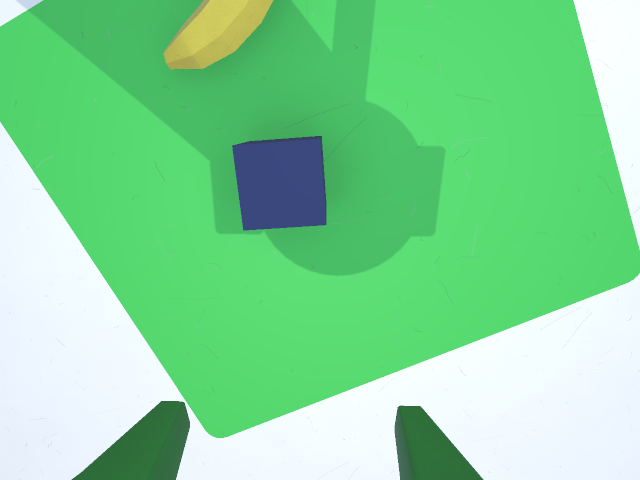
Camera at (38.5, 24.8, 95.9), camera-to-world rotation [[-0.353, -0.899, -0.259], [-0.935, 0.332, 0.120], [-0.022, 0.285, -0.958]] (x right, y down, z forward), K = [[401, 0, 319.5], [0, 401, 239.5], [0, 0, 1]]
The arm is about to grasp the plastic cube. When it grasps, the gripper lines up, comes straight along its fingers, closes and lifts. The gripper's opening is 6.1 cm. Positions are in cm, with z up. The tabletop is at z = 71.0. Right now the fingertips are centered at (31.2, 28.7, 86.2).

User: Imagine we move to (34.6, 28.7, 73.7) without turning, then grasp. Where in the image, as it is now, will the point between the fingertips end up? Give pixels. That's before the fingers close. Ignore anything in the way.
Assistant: (287, 214)

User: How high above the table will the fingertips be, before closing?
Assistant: 2.7 cm

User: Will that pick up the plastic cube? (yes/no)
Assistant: yes

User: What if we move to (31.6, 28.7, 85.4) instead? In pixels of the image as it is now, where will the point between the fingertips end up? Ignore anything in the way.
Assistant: (288, 385)

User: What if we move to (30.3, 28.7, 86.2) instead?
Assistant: (302, 438)

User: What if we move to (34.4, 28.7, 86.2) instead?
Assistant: (247, 322)

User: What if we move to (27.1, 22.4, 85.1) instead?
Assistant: (518, 436)

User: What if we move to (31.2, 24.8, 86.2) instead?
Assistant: (419, 376)

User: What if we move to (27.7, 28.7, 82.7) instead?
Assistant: (331, 421)

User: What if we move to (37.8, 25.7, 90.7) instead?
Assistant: (280, 200)
